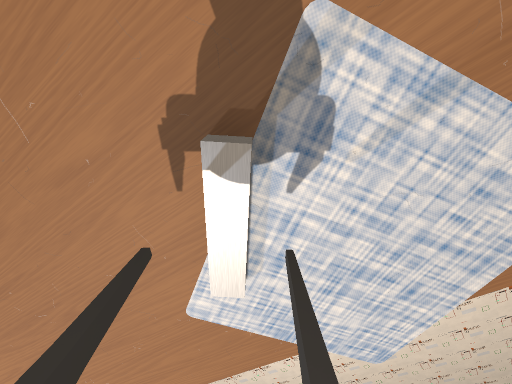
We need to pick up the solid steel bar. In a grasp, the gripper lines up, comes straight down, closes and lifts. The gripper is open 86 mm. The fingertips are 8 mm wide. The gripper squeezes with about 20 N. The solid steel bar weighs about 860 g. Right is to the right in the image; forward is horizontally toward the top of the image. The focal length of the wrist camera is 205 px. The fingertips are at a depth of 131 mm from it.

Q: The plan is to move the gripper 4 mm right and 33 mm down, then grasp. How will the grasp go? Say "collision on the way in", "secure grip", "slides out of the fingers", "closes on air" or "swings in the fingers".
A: closes on air

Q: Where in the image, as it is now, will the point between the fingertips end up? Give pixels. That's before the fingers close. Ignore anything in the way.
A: (231, 222)
